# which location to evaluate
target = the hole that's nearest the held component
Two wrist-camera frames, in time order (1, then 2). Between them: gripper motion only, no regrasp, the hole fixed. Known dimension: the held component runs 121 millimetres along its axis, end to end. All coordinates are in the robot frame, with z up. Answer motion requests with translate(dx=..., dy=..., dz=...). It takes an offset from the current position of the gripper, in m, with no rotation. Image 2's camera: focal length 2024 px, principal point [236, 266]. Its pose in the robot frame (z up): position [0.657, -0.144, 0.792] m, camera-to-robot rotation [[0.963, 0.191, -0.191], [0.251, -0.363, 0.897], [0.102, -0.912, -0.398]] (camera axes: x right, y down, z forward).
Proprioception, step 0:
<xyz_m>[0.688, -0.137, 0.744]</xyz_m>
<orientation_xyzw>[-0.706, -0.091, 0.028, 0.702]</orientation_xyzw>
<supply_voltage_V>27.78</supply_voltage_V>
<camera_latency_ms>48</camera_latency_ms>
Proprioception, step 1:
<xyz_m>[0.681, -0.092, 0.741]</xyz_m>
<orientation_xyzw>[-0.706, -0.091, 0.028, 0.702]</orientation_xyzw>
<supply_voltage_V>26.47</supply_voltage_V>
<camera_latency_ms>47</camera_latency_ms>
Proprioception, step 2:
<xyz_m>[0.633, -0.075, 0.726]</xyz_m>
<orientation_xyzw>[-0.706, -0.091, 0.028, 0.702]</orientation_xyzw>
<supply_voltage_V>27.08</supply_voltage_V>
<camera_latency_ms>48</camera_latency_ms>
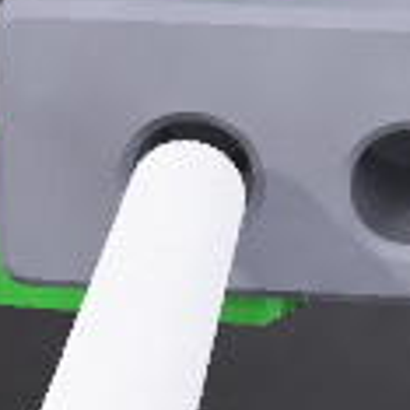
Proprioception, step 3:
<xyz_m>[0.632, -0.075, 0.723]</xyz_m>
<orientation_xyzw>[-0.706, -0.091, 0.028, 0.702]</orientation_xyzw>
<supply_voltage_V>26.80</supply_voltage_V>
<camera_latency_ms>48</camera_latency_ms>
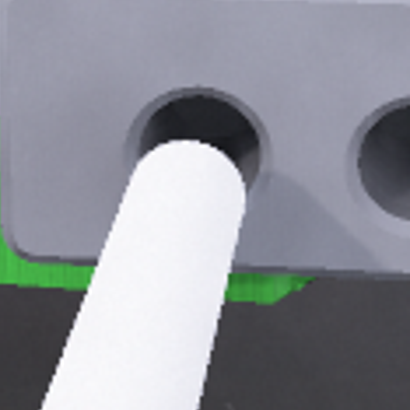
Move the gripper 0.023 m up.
translate(dx=0.000, dy=0.000, dz=0.023)

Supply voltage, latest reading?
26.80 V
